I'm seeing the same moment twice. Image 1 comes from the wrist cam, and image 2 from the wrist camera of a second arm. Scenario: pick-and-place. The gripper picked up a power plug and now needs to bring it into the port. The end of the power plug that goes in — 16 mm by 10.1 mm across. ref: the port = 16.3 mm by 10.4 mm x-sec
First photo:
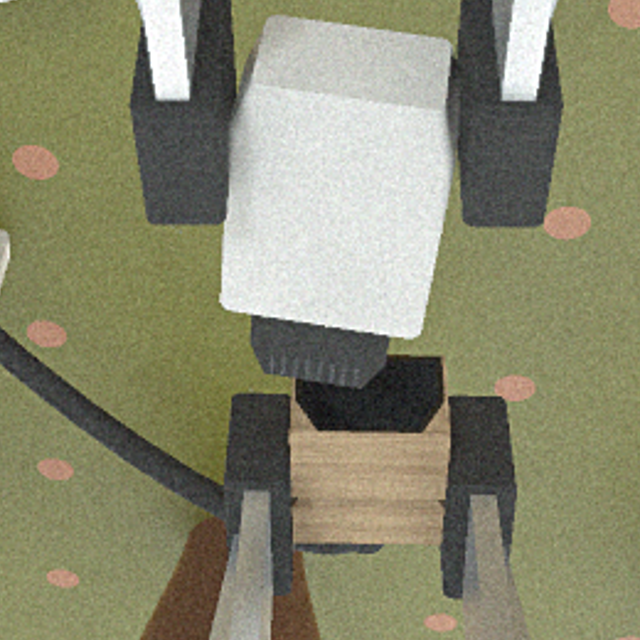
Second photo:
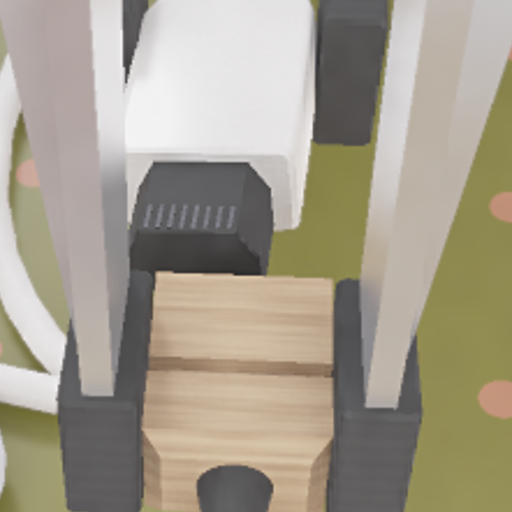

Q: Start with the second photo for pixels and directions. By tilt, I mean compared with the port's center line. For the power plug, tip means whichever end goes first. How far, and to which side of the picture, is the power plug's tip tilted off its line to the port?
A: 5° to the left
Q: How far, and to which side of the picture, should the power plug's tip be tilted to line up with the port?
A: 5° to the right
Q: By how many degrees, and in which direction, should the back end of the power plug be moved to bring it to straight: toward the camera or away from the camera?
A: 3°, away from the camera
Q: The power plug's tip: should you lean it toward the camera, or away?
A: toward
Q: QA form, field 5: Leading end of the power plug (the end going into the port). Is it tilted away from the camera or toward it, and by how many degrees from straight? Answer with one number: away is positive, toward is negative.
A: 3°
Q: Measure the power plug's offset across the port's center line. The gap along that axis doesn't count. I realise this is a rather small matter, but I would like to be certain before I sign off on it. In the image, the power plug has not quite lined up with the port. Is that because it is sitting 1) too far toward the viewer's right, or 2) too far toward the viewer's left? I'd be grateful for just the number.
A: 2
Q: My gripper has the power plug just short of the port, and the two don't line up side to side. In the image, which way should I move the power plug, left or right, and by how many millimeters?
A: Right, 6.1 mm
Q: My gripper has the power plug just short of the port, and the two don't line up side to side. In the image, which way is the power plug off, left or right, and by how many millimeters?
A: Left, 6.1 mm
